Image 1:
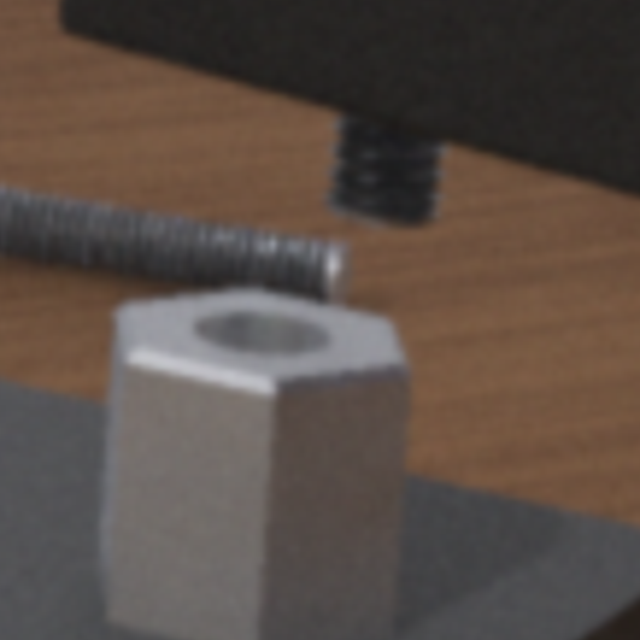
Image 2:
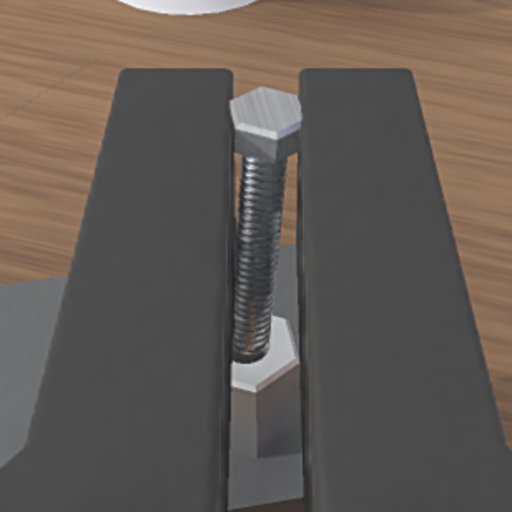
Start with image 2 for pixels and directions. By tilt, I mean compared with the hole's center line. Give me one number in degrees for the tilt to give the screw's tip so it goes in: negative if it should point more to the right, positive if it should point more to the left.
-4°

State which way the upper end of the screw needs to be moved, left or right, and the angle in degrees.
Left, 4 degrees

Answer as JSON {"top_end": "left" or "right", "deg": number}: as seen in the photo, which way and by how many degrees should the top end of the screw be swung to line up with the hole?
{"top_end": "left", "deg": 4}

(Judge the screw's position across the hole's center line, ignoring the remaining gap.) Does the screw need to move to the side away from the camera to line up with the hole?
Yes
